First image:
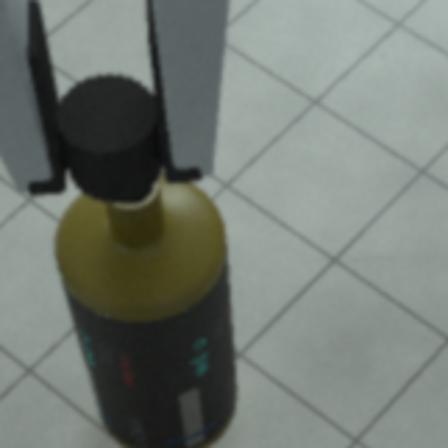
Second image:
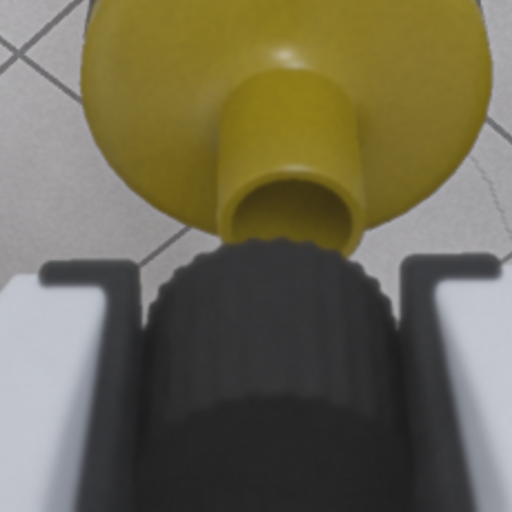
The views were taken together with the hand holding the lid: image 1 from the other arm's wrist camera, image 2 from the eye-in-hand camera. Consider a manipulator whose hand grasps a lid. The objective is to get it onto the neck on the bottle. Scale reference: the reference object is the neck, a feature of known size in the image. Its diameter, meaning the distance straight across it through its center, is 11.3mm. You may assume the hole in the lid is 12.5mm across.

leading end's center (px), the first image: [116, 163]
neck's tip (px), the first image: [130, 185]
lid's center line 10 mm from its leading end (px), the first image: [109, 127]
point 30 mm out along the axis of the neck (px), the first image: [111, 74]
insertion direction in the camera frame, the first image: [0.02, 0.42, 0.91]
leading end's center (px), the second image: [270, 334]
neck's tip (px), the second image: [291, 226]
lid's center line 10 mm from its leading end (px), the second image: [273, 445]
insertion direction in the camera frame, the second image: [0.00, -0.49, 0.87]
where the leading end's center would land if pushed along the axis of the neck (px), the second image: [269, 246]
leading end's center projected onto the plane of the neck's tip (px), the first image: [121, 194]

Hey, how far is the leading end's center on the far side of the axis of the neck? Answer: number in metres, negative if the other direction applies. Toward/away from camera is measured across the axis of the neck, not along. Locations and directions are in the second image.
0.0020

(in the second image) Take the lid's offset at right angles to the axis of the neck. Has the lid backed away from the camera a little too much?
Yes
